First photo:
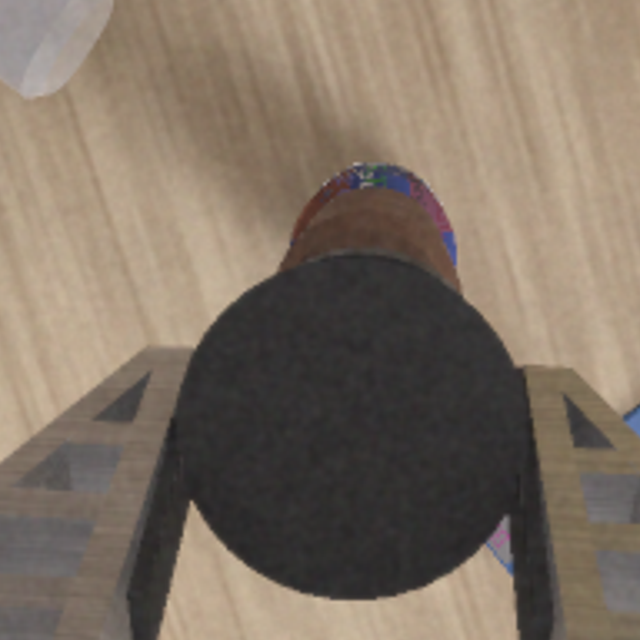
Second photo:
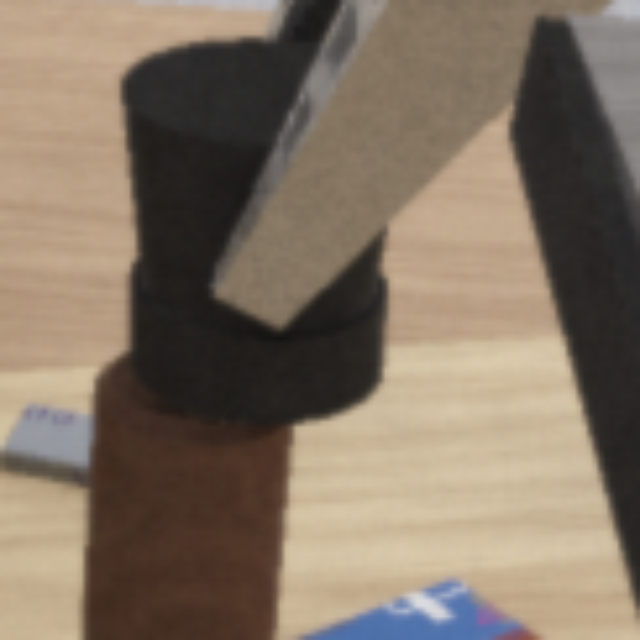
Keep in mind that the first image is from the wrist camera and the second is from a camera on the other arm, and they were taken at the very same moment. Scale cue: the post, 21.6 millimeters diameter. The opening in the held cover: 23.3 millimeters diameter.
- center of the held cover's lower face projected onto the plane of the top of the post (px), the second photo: [253, 384]
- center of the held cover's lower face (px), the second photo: [254, 362]
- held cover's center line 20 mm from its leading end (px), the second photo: [260, 191]
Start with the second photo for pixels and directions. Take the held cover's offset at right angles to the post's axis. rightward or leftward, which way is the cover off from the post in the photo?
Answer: rightward
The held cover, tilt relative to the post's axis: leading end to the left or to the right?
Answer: right
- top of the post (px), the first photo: [365, 309]
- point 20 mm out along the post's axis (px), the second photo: [206, 208]
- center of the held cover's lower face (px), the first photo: [363, 368]
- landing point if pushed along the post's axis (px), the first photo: [363, 363]
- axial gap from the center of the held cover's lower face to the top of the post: 2.6 mm
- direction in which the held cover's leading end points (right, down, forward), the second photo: [0.03, 0.94, 0.33]
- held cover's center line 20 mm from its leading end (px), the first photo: [355, 405]
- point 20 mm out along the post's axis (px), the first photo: [361, 343]
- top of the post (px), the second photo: [194, 378]
